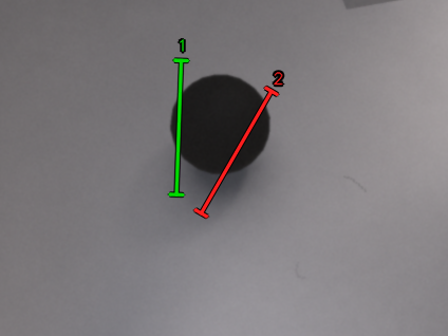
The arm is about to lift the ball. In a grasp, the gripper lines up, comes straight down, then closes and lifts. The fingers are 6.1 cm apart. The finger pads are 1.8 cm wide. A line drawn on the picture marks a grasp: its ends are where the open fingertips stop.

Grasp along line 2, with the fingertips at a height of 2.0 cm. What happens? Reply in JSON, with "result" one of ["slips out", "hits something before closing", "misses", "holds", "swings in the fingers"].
{"result": "holds"}
